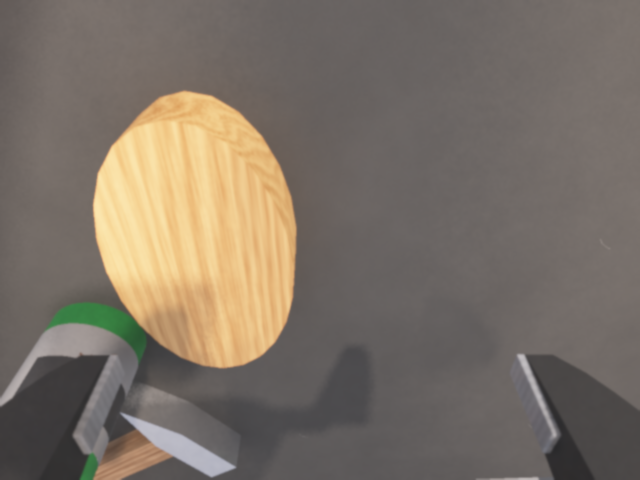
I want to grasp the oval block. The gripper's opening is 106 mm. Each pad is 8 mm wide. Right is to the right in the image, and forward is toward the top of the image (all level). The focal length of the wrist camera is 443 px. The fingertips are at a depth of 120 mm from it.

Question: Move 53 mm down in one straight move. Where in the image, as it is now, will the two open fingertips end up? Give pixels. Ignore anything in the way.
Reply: [172, 245] and [461, 245]

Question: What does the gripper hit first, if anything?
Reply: Nothing
